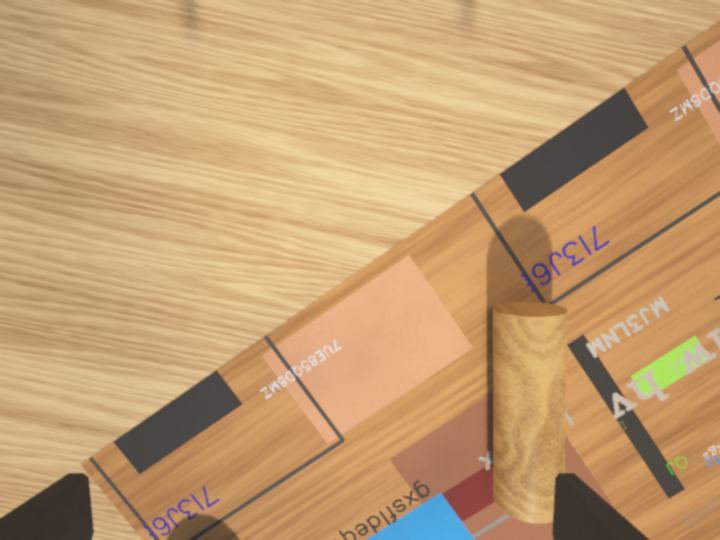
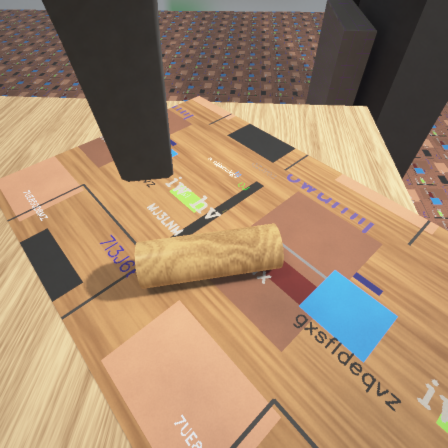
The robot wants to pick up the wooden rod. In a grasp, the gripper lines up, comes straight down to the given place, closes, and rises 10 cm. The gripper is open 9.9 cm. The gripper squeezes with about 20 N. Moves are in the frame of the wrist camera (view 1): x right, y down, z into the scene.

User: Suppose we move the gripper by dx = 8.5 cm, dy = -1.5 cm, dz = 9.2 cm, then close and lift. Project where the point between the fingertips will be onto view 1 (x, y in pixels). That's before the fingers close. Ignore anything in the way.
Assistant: (538, 352)

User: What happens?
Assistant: It's held firmly, and lifts cleanly.

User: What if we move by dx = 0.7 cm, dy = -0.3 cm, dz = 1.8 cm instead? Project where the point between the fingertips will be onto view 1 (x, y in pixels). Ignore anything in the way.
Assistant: (354, 455)

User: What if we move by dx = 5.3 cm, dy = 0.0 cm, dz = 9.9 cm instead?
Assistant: (458, 382)

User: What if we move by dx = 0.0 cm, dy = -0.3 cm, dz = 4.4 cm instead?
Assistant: (333, 420)

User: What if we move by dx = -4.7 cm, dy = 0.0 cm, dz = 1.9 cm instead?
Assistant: (145, 464)

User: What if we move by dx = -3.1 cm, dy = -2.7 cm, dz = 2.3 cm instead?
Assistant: (211, 355)
